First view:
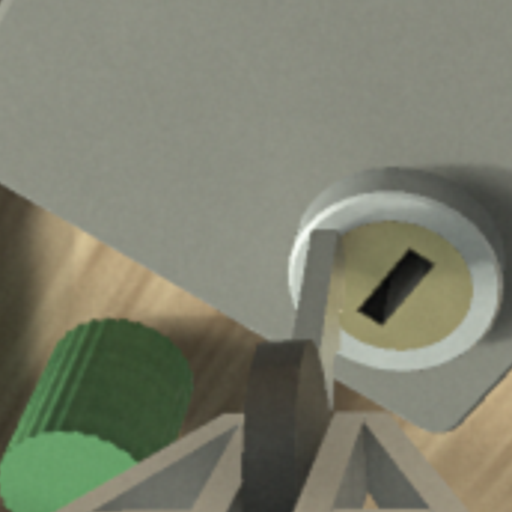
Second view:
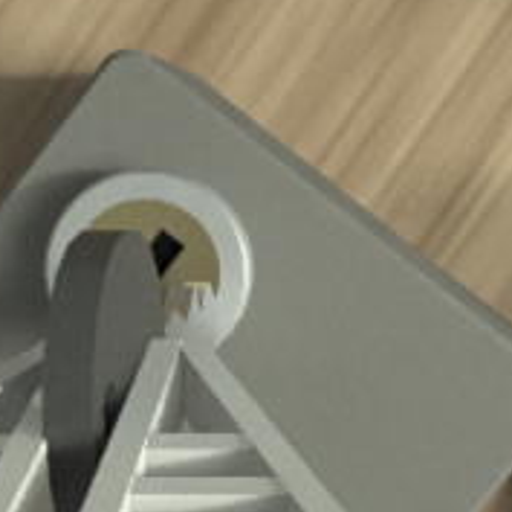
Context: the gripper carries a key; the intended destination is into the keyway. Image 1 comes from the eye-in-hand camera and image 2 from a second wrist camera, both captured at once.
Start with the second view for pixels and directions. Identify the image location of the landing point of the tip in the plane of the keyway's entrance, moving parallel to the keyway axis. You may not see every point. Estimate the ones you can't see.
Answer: [204, 312]

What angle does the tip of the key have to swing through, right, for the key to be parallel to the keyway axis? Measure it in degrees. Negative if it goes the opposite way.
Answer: -3

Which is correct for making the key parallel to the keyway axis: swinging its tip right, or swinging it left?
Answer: Left

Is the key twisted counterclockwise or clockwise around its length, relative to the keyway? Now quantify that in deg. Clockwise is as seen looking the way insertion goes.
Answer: Counterclockwise, 38 degrees

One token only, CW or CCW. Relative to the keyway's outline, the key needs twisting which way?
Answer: CW

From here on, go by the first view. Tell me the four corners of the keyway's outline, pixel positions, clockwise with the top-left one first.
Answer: [409, 246], [436, 263], [382, 326], [356, 310]

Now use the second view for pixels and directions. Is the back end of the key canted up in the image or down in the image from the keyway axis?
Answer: Down

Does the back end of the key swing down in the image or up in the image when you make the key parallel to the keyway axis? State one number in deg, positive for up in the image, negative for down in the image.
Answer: +3

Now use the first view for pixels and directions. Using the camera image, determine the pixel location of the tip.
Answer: [331, 253]

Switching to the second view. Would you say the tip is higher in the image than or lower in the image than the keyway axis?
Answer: Lower

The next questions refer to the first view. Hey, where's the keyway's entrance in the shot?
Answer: [395, 287]

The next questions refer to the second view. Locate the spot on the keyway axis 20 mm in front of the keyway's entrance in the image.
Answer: [106, 292]

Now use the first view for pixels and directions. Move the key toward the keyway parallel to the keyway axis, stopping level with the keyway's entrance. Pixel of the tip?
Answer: [331, 251]

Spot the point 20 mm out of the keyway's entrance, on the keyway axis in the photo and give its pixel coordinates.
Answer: [372, 422]

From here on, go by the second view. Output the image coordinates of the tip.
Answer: [204, 313]

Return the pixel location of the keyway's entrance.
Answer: [146, 273]

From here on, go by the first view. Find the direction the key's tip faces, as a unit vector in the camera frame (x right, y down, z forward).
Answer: [-0.08, -0.56, 0.83]
